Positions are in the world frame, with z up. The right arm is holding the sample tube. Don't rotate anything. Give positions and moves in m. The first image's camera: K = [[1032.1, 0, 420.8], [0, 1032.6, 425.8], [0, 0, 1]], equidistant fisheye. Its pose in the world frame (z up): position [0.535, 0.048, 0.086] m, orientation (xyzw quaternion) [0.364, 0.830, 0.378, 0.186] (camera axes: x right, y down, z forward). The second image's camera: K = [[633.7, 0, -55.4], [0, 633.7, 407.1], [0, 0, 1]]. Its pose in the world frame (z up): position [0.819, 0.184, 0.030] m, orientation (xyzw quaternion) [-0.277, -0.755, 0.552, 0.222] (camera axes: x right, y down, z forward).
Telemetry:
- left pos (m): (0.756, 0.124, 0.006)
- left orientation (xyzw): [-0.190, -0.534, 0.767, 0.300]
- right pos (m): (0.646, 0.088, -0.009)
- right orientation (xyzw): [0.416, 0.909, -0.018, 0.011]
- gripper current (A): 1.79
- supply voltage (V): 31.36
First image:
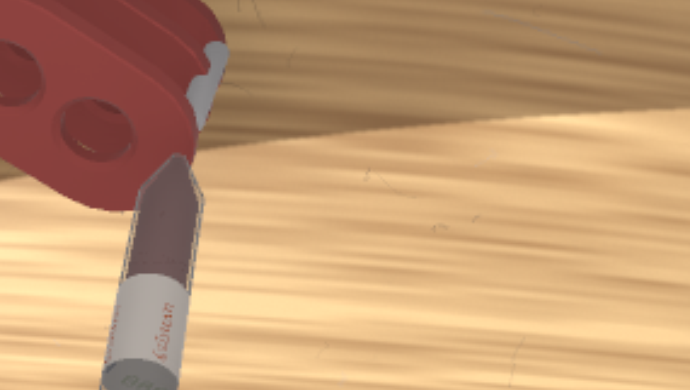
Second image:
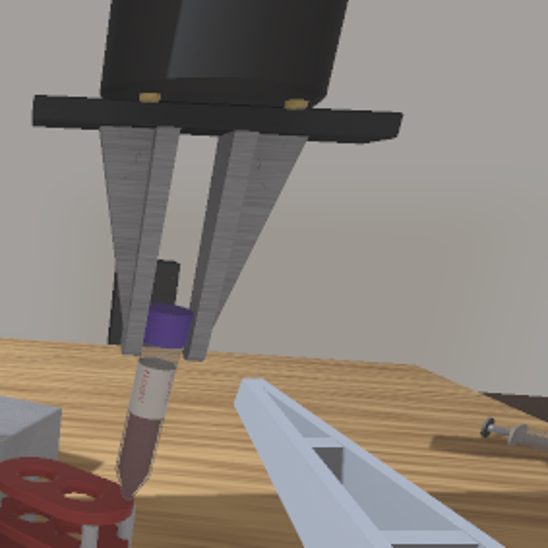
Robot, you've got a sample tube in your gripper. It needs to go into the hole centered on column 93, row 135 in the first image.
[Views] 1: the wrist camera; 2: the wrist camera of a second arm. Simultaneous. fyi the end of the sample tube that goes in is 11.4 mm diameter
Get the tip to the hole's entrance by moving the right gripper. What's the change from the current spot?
(0.006, -0.015, -0.001)
